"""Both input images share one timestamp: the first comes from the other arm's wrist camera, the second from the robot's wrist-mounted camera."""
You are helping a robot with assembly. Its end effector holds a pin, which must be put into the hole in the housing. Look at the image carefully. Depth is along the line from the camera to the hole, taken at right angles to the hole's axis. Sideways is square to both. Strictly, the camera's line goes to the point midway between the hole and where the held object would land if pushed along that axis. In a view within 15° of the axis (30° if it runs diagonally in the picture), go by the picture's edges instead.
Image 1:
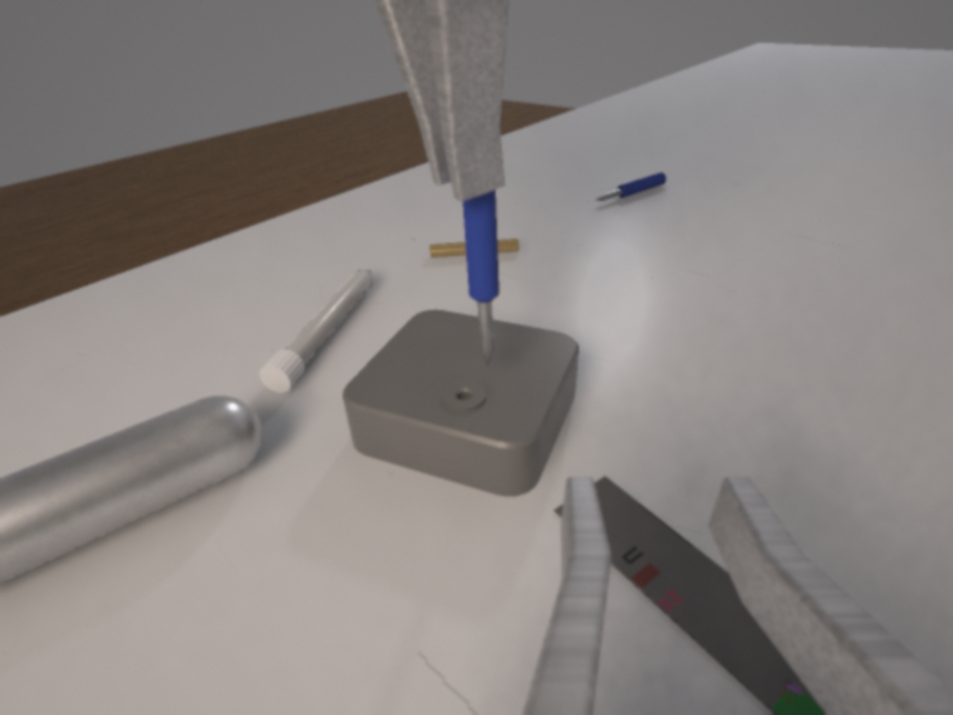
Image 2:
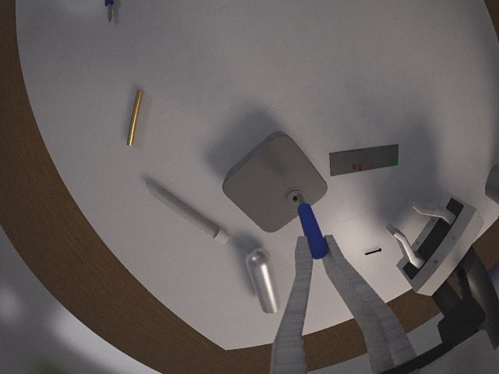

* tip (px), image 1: (487, 366)
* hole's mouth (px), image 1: (463, 394)
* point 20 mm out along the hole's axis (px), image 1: (461, 349)
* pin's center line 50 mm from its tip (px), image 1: (481, 234)
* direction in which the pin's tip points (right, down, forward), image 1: [0.06, 0.85, 0.53]
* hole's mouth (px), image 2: (295, 198)
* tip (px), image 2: (298, 192)
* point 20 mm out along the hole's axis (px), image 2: (300, 209)
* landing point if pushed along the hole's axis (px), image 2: (296, 188)
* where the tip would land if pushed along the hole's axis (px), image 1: (488, 385)

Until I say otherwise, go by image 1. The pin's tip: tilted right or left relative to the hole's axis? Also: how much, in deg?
right, 1°

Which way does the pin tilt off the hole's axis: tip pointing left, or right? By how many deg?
right, 1°

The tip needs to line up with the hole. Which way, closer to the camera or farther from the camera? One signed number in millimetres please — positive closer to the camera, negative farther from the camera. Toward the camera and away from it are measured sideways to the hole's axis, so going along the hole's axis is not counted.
+4.5

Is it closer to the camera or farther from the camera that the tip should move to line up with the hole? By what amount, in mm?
closer, 4.5 mm

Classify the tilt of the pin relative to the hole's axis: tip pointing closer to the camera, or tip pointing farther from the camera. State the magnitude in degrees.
closer, 3°

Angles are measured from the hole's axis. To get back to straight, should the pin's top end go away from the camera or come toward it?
Toward

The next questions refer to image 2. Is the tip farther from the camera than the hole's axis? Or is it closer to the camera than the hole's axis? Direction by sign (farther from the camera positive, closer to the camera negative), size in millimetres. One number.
-9.2

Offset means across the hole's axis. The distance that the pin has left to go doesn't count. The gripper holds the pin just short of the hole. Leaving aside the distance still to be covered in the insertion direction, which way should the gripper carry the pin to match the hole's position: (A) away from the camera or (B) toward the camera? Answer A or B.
A

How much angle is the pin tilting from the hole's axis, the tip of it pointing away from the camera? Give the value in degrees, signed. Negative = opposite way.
+1
